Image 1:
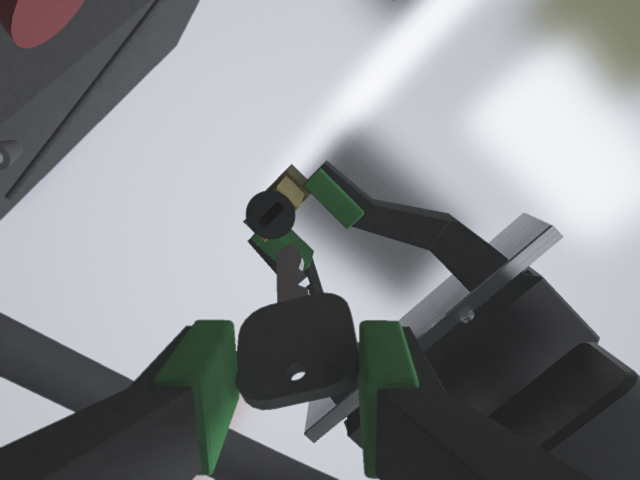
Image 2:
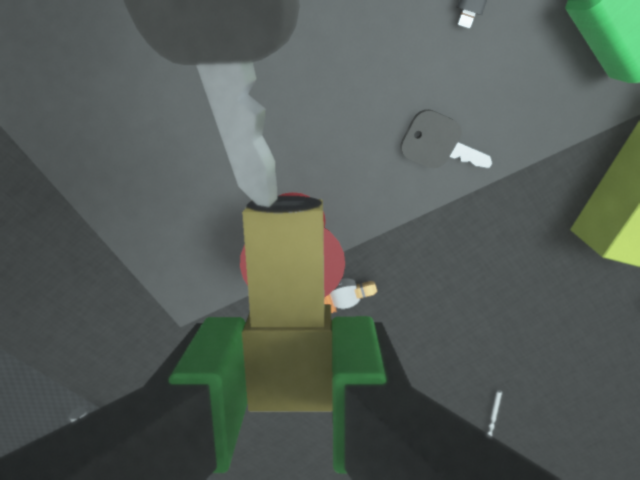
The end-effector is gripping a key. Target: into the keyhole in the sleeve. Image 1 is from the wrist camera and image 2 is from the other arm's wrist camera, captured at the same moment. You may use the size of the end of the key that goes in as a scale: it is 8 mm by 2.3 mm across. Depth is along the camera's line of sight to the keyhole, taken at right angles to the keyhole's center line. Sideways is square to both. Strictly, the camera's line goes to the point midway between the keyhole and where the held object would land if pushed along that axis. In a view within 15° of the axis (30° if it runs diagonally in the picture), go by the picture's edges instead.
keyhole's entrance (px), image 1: (270, 215)
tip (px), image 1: (291, 247)
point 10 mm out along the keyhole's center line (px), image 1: (264, 223)
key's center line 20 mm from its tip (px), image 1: (294, 296)
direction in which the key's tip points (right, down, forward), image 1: [-0.08, -0.58, 0.81]
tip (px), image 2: (267, 201)
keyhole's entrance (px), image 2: (284, 203)
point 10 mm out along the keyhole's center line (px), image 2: (282, 149)
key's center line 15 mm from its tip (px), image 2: (239, 113)
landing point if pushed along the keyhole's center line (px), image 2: (268, 218)
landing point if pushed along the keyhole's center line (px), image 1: (292, 244)

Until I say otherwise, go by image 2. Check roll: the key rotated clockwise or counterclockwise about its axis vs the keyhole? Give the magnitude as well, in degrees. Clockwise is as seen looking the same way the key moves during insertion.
31 degrees clockwise

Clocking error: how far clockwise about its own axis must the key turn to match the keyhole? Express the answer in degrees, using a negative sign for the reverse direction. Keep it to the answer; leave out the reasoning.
-31

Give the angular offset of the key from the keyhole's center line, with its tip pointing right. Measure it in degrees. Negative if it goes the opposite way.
12

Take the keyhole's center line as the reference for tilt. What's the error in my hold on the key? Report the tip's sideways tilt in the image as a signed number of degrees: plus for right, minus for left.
12°

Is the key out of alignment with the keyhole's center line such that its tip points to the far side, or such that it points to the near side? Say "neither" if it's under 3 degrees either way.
far side

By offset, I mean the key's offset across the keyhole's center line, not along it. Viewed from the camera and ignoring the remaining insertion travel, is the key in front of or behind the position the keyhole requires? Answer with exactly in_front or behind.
in_front

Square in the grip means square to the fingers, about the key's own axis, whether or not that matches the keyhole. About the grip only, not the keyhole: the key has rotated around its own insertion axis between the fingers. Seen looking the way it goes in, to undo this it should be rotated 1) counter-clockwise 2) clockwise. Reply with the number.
2

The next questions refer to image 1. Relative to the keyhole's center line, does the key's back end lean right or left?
right

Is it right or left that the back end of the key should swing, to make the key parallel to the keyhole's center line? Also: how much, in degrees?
15 degrees left
